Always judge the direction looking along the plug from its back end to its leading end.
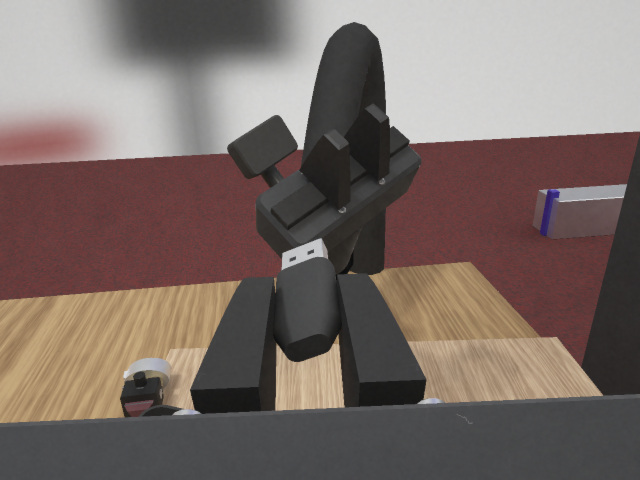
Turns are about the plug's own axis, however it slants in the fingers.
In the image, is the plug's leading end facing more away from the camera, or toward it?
Away
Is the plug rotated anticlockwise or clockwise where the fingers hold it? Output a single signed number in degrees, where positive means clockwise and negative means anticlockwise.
-22
